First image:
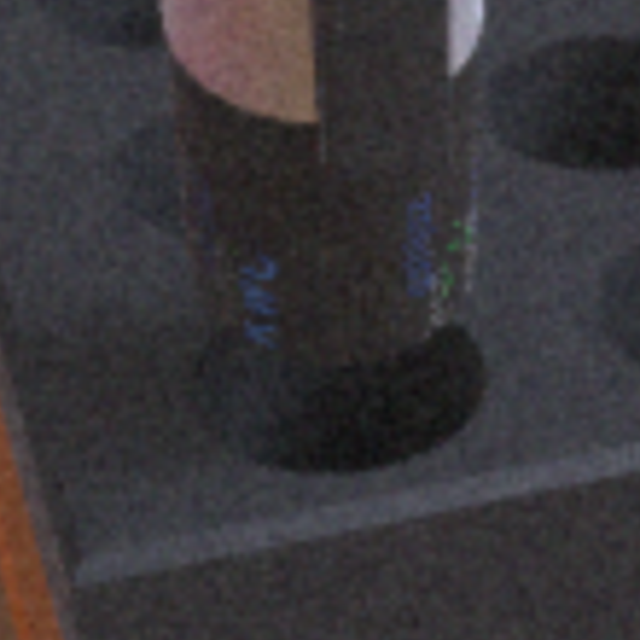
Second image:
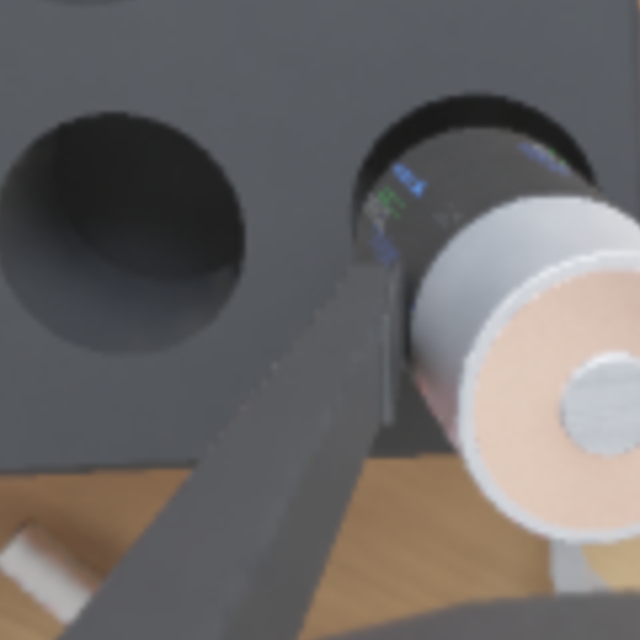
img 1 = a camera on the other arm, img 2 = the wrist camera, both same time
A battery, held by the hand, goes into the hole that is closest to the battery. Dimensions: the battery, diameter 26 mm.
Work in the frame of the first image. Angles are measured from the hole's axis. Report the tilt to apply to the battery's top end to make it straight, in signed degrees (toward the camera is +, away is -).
-15°
